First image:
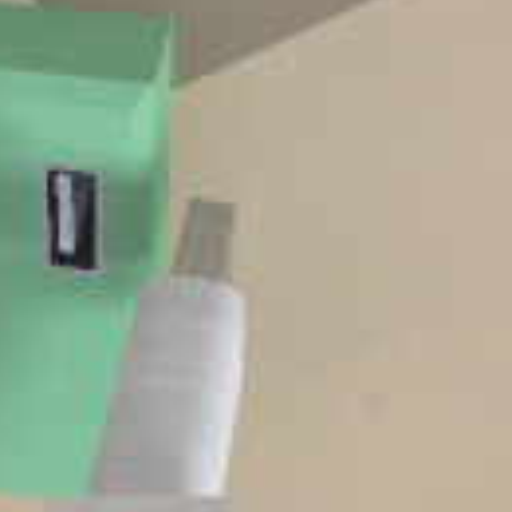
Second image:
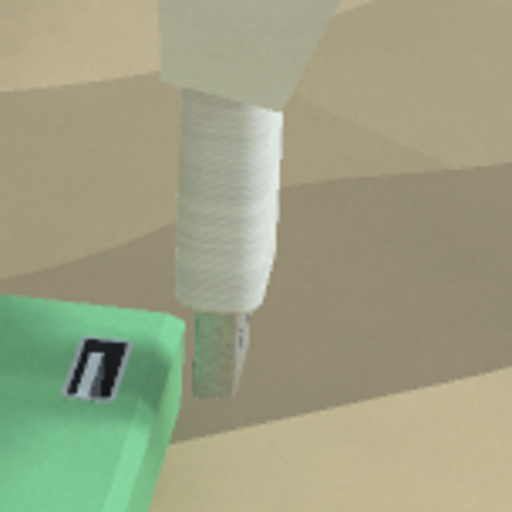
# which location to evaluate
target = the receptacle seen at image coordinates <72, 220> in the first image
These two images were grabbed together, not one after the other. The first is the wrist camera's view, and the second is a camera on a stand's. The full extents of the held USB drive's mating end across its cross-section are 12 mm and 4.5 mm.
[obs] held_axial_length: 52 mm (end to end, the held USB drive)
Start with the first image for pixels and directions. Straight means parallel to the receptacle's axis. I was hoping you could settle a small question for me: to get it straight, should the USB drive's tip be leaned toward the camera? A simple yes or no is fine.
No

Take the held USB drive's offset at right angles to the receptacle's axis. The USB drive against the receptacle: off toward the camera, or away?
toward the camera

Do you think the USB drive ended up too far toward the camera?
Yes

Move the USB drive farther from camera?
Yes

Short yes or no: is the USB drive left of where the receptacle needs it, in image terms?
No

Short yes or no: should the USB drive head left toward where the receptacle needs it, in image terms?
Yes

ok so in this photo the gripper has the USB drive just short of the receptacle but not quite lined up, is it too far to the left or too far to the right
too far to the right
